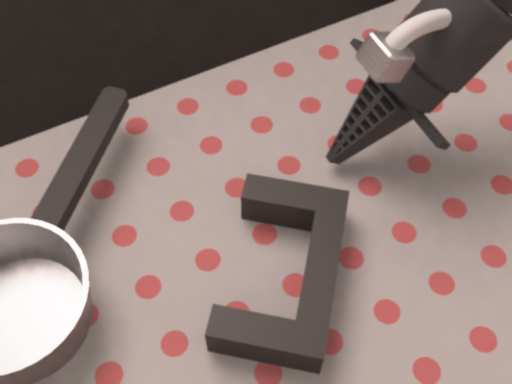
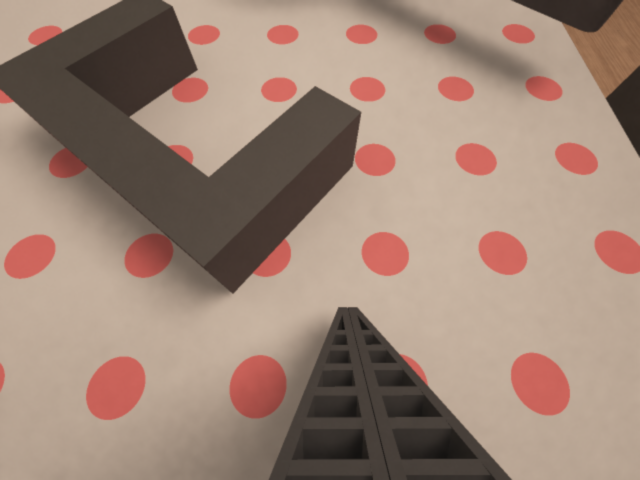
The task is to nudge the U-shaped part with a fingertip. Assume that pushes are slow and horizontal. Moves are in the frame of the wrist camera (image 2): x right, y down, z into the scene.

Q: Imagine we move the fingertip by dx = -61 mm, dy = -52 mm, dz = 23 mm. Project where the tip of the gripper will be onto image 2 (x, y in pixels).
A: (203, 191)

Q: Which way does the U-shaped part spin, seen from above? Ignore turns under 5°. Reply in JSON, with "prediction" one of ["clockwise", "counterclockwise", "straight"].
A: {"prediction": "straight"}

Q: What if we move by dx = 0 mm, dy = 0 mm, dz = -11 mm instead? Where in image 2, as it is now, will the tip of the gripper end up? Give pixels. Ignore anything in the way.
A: (350, 334)

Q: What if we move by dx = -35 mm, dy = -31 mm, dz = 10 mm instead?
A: (255, 237)

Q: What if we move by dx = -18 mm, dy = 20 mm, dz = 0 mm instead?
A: (297, 381)
